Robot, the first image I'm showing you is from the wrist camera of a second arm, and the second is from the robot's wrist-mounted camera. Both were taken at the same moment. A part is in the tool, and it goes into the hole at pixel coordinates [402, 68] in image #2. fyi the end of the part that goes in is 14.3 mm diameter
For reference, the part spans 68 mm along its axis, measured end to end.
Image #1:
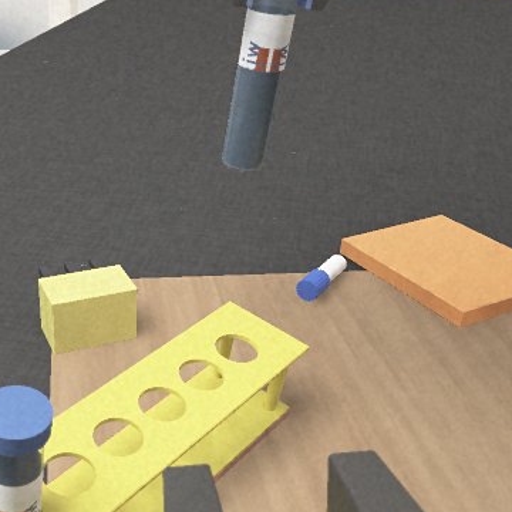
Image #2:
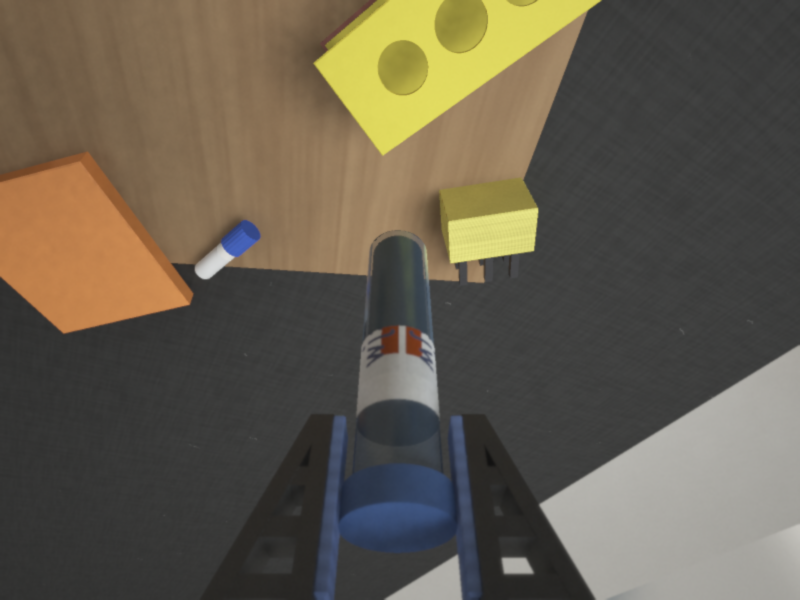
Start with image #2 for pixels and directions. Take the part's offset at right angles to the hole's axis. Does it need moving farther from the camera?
No.
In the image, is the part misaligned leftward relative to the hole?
Yes
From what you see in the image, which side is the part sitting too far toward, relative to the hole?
The left
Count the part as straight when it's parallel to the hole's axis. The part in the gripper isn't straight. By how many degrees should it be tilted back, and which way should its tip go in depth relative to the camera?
4.3°, tip away from the camera
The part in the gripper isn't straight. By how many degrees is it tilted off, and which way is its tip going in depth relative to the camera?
4.3°, tip toward the camera
